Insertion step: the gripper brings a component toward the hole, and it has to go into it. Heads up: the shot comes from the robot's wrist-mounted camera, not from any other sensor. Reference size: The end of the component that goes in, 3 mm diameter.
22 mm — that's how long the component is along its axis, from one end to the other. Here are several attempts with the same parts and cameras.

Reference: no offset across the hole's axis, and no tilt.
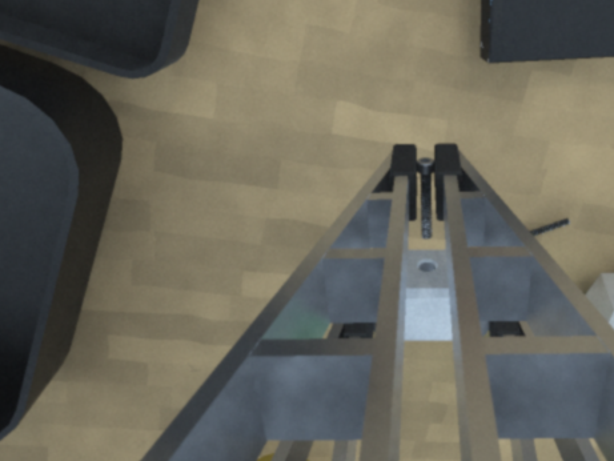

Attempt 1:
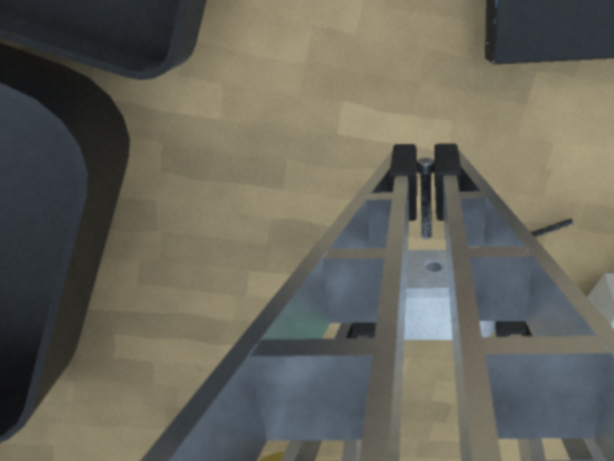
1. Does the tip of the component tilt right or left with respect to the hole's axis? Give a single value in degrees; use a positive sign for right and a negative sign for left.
0
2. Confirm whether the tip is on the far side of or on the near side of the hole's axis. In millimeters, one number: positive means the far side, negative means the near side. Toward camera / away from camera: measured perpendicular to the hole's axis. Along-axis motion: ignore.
-1
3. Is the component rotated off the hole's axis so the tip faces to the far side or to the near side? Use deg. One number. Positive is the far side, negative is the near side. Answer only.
0
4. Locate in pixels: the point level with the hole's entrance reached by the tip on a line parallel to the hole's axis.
[427, 267]
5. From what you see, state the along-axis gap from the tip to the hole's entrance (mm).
10 mm

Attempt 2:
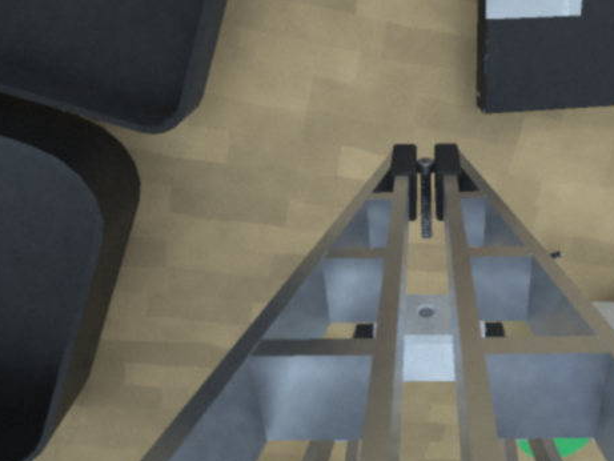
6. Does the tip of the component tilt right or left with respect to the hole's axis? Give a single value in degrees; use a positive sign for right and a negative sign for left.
0
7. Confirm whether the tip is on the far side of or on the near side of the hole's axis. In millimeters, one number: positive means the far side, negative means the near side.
-4
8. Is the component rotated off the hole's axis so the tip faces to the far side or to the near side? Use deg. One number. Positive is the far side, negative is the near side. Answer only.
0
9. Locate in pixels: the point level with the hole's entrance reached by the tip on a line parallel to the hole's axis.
[427, 319]
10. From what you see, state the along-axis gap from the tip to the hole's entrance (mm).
29 mm

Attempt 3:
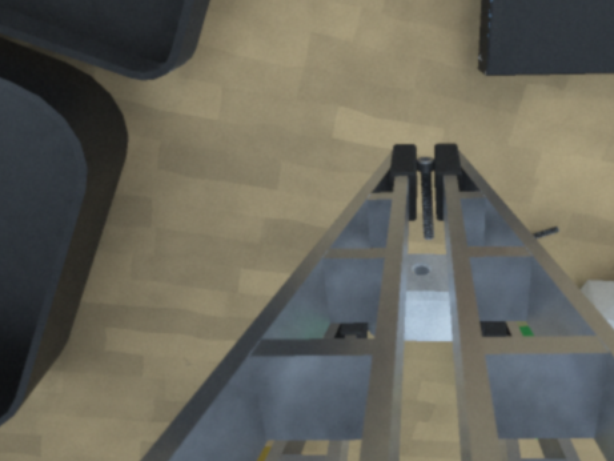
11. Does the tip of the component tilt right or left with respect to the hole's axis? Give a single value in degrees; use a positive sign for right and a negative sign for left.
4
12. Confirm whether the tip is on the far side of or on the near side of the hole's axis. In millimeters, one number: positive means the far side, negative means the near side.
-6
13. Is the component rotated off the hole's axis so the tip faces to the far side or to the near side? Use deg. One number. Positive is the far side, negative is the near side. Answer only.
-3
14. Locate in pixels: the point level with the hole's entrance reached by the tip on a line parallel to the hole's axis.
[427, 281]
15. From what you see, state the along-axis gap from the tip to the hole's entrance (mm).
15 mm

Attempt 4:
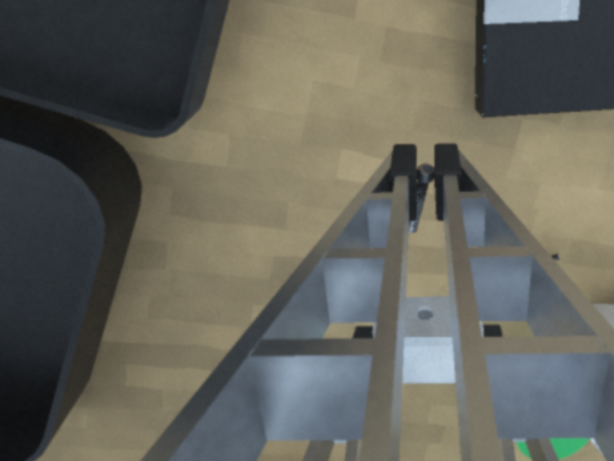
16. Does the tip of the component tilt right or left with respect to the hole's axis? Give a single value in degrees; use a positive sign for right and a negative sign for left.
-11
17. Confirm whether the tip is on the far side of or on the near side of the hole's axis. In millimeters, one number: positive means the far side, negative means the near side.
0
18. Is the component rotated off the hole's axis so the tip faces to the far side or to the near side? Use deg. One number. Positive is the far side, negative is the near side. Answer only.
15
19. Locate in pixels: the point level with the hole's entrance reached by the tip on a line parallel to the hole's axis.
[414, 313]
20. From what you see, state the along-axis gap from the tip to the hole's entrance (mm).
30 mm

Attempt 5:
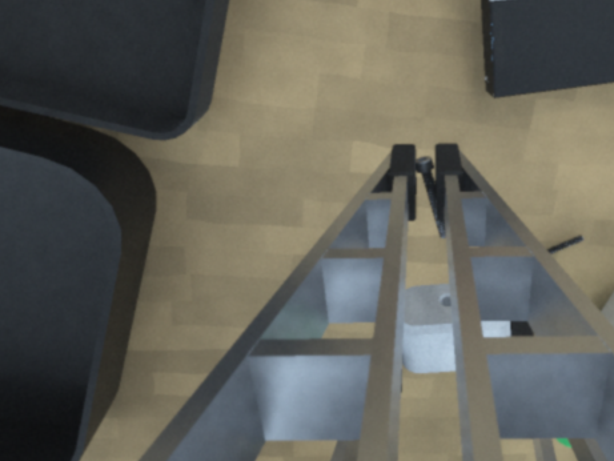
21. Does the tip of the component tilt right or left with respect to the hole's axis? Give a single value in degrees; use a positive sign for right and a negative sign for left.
10
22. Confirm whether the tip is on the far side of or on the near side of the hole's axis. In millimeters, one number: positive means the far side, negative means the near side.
-4
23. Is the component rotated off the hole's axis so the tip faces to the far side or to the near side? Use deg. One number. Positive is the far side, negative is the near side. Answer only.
-4
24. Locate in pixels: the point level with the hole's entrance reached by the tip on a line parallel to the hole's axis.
[451, 309]
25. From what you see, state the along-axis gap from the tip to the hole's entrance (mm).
25 mm

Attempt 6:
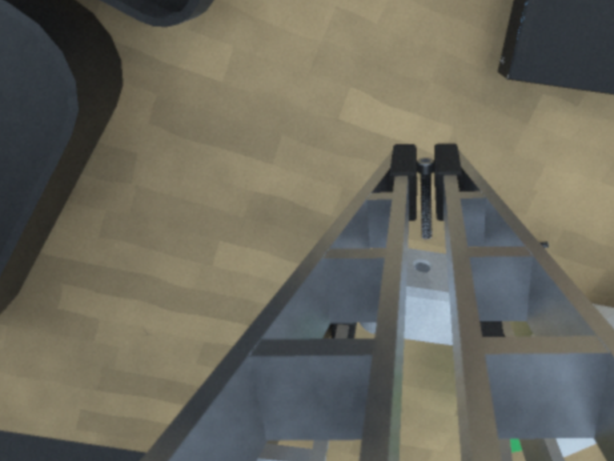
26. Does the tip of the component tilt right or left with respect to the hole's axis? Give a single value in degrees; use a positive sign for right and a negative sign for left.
11
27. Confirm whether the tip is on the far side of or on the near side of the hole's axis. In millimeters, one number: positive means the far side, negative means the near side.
-1
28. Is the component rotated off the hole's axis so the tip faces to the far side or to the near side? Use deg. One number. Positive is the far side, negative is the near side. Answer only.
2
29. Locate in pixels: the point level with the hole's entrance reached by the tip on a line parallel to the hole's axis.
[420, 267]
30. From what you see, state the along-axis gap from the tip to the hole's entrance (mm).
10 mm

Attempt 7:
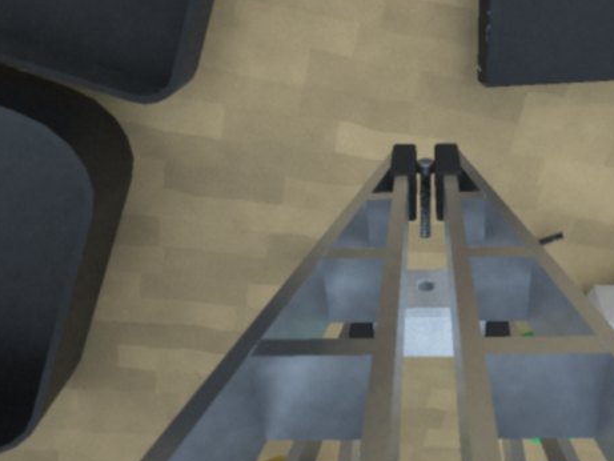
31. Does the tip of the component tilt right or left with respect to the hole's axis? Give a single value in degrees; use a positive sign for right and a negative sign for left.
-1
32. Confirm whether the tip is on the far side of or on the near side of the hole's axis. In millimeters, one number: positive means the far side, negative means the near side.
-3
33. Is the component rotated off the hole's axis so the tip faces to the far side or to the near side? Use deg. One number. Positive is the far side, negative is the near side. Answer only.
1
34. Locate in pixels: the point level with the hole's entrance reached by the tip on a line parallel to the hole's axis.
[426, 291]
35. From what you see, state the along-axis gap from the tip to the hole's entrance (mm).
19 mm
